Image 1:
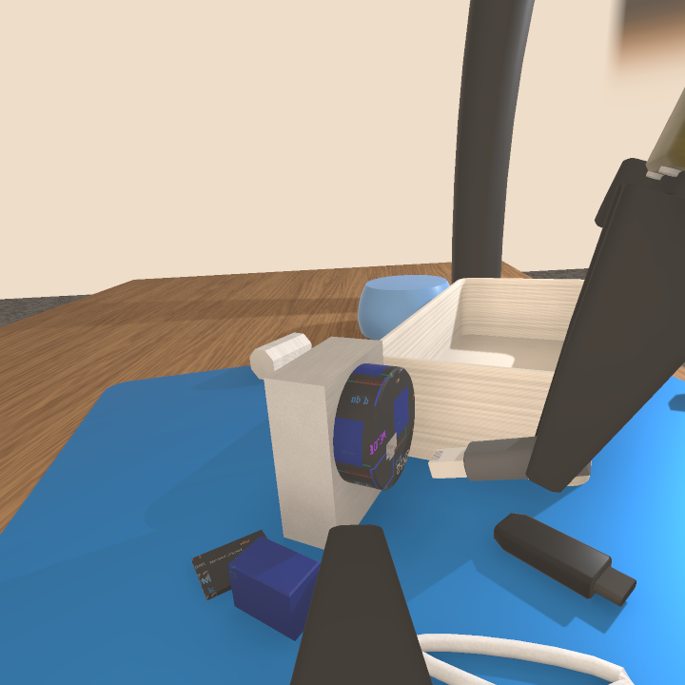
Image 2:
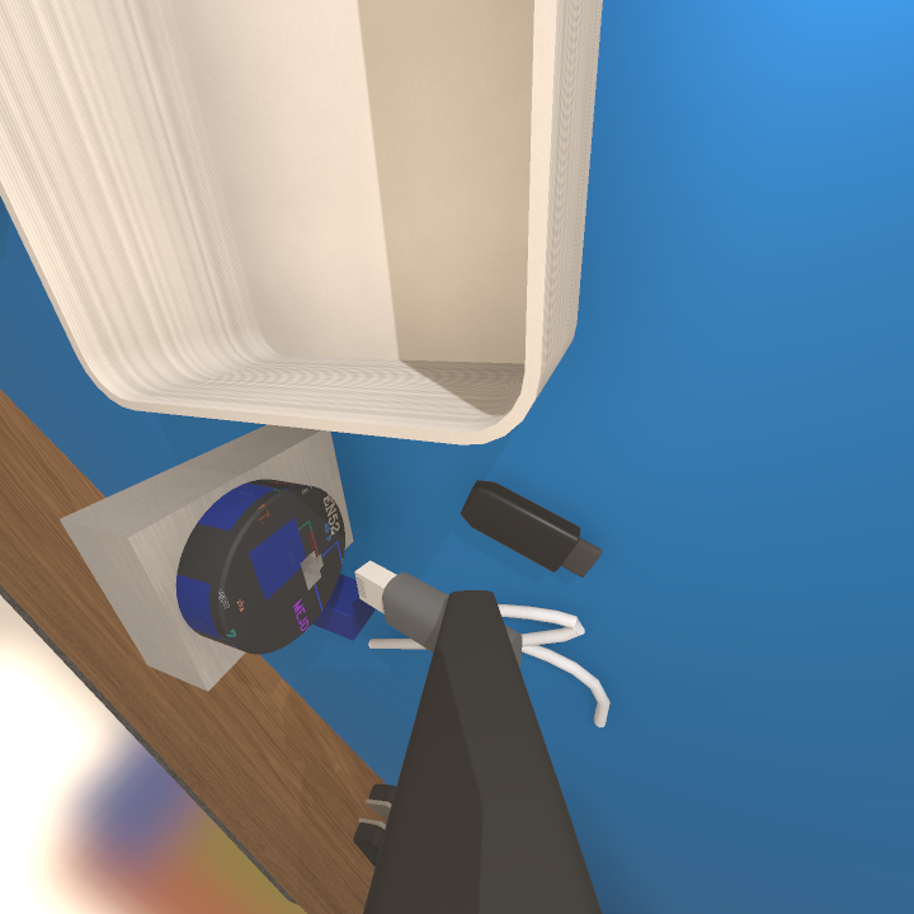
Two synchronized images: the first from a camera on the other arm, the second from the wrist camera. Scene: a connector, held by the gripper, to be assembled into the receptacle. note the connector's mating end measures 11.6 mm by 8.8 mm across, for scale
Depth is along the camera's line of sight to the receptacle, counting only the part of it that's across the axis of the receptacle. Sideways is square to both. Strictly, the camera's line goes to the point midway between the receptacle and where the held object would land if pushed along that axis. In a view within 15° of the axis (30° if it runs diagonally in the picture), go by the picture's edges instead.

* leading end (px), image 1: (434, 463)
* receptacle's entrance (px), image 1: (391, 445)
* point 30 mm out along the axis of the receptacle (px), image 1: (462, 459)
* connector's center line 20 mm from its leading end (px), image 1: (482, 460)
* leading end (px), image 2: (364, 579)
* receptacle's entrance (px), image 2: (311, 570)
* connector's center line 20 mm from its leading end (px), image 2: (407, 604)
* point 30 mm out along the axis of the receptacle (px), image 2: (387, 589)
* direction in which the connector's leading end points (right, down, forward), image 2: [-0.81, -0.22, 0.55]
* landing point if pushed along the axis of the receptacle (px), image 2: (318, 567)
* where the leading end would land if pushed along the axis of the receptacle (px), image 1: (390, 454)

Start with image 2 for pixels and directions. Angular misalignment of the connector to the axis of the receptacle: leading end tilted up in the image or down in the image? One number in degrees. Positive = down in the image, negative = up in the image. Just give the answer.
-12

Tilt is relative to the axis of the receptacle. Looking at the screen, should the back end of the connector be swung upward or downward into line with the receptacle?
upward

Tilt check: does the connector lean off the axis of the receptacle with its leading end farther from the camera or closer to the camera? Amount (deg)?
11 degrees farther

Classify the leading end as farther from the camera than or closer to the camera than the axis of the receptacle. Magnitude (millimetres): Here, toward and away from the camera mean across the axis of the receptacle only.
3.5 mm farther

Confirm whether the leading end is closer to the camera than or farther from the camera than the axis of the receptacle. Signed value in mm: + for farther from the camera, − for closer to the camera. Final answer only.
+3.5

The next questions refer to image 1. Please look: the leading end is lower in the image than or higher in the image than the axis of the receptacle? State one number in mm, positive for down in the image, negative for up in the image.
+3.8
